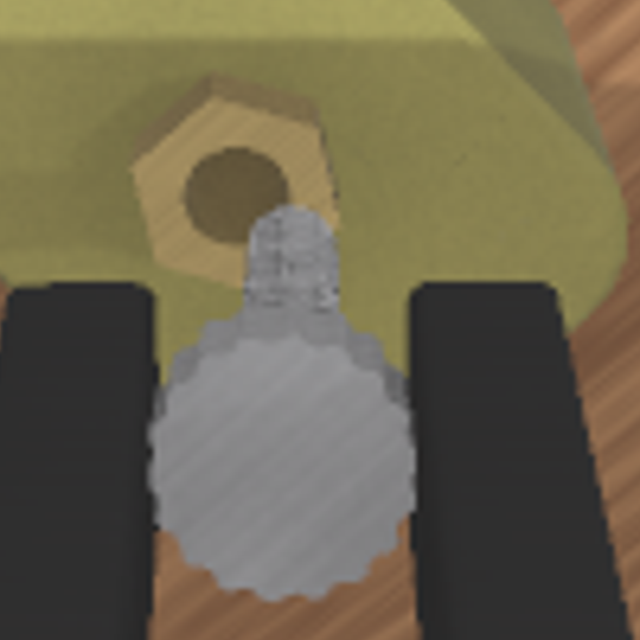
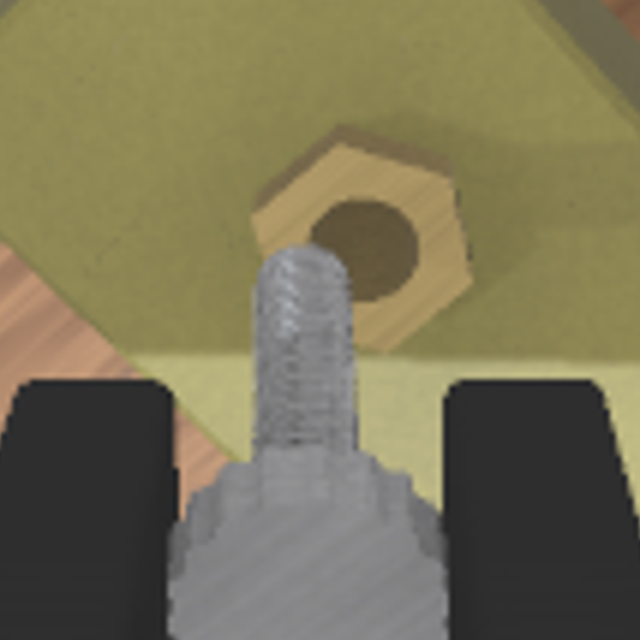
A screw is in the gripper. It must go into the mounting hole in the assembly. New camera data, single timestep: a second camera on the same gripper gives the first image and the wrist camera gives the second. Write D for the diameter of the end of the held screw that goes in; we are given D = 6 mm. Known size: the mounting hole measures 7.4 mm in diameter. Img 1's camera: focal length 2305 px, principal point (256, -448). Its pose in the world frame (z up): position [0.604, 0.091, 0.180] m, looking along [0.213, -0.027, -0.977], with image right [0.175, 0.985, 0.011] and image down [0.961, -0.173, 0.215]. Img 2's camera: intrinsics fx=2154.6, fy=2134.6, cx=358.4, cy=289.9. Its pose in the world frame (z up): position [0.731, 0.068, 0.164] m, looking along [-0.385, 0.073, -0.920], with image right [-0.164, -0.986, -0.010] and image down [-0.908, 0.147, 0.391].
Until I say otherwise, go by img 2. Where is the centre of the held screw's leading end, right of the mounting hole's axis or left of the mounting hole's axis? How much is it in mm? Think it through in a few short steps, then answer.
Leading end at (302, 282), mounting hole at (363, 250)
Gap along the axis ≈ 6.4 mm
Pushed straight in, it lands at (306, 245)
Its miss has a component of 57.2 px left
Scale that way ≈ 15.43 px/mm
Offset = 57.2 / 15.43 = 3.7 mm
=> Left, 3.7 mm
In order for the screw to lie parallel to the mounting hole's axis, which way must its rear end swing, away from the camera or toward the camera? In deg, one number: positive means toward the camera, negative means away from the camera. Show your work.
Leading end at (302, 282)
30 mm back along its center line: (308, 592)
If it were straight, that would be at (282, 517)
The difference has a component of 78.0 px away from the camera
At about 17.34 px/mm, that's 78.0 / 17.34 = 4.5 mm
Its rear end leans asin(4.5 / 30) = 9° that way, so its leading end points toward the camera
=> 9
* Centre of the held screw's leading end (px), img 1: (292, 248)
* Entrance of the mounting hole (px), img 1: (236, 196)
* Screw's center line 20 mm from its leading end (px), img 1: (286, 375)
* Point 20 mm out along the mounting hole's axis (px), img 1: (237, 358)
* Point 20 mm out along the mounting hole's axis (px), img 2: (360, 382)
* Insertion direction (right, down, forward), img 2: [0.01, -0.39, 0.92]
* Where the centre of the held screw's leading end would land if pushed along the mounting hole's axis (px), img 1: (290, 200)
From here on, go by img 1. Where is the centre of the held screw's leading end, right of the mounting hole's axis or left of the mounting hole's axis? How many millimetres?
Right, 3.7 mm
